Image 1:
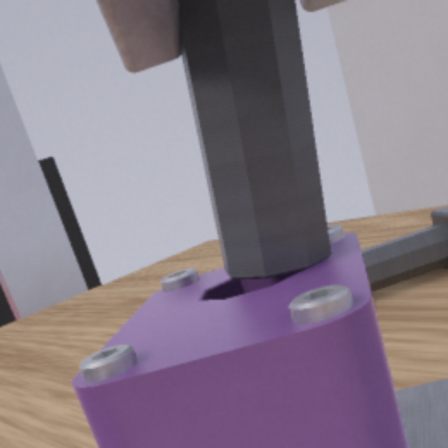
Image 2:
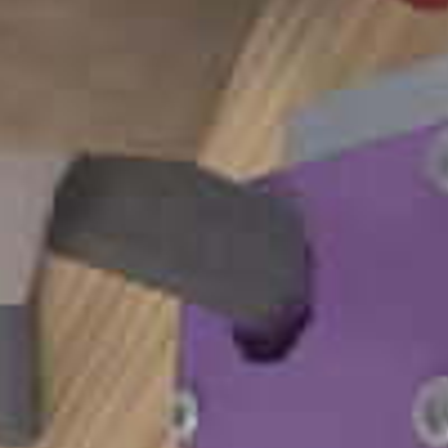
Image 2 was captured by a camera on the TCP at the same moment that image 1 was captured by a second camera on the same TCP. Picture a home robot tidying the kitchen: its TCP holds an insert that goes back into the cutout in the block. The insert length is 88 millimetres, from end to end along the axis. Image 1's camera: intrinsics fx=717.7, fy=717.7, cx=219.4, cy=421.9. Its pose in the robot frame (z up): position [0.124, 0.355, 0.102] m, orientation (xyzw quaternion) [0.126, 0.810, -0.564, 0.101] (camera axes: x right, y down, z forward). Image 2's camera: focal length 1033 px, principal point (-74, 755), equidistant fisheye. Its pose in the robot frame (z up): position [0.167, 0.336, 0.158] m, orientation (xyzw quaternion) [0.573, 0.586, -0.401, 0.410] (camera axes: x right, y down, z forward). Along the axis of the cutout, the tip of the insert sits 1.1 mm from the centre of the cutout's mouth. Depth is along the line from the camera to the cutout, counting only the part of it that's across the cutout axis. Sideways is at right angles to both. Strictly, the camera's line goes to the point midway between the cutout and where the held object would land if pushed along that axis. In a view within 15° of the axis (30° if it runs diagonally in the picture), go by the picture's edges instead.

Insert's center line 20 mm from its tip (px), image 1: (253, 127)
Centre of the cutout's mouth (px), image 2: (269, 295)
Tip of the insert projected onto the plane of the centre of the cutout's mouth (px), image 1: (279, 271)
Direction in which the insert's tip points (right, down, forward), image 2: [0.92, 0.10, 0.38]
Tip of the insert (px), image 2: (263, 262)
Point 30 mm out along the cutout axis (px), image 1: (191, 75)
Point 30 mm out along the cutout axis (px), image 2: (48, 239)
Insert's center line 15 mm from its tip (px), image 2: (162, 219)
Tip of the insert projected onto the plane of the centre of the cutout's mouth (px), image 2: (269, 264)
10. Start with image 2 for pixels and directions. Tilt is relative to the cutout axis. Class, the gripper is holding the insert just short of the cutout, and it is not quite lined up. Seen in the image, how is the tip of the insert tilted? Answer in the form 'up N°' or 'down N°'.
down 6°
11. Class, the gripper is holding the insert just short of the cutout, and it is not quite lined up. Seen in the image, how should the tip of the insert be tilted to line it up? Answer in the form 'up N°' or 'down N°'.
up 6°
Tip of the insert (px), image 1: (277, 265)
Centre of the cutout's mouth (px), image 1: (253, 279)
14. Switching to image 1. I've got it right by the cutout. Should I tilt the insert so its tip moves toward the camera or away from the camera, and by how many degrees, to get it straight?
Tip toward the camera, 2°
